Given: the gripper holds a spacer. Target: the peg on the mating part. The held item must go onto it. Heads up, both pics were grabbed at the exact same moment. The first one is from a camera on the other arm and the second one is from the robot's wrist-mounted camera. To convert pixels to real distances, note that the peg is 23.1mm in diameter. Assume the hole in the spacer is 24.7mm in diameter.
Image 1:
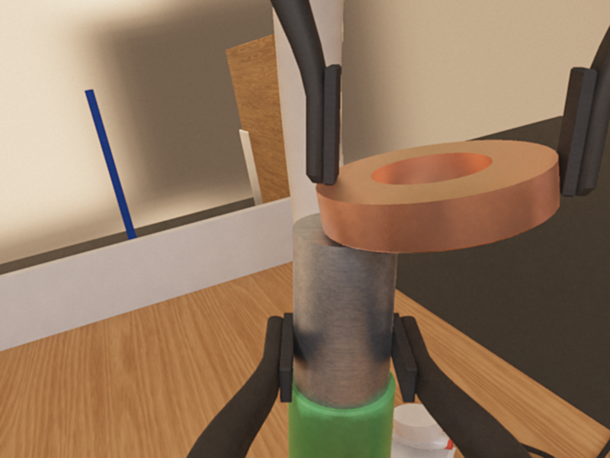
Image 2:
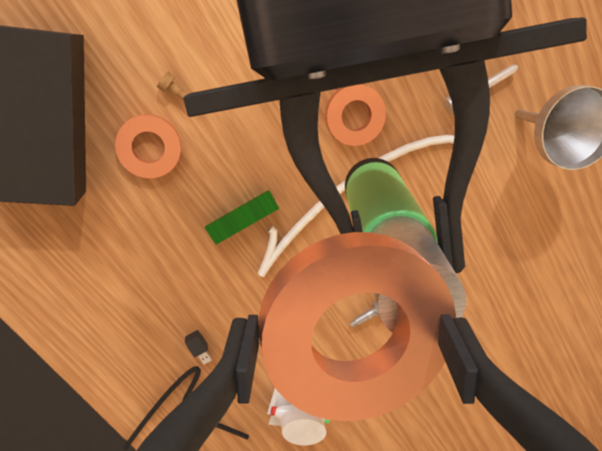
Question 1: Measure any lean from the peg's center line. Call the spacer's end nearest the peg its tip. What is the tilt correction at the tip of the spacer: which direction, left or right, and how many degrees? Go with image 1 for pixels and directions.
Left, 11°

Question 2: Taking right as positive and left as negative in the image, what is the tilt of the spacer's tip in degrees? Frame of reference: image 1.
11°

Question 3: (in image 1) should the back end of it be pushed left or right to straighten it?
right

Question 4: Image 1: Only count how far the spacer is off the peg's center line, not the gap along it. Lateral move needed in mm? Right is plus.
-18.7 mm

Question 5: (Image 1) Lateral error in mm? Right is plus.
18.7 mm
